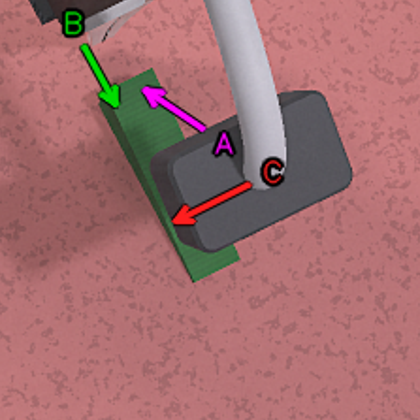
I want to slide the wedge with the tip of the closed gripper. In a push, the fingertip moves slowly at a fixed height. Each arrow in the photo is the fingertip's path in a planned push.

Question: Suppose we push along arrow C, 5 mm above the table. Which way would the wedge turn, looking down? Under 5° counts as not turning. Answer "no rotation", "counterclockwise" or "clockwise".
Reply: clockwise
